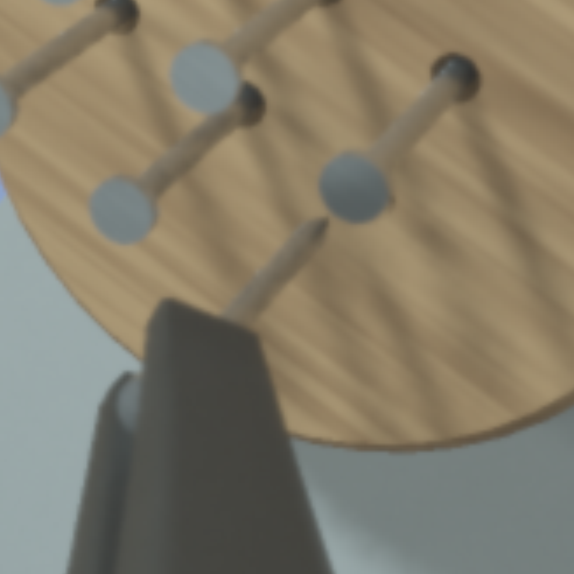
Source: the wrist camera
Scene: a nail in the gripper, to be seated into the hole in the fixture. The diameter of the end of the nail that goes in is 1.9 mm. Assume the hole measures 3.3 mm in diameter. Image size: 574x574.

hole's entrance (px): (370, 198)
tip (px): (327, 217)
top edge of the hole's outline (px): (371, 174)
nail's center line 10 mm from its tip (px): (274, 275)
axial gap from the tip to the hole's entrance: 2.8 mm
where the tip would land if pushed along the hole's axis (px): (341, 201)
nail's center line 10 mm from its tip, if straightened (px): (271, 278)
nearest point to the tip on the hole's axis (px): (356, 214)
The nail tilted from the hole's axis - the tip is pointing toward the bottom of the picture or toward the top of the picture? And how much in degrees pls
1 deg down
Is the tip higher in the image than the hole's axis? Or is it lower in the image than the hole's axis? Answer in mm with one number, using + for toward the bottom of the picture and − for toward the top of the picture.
0.6
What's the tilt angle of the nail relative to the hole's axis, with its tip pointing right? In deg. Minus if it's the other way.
-1
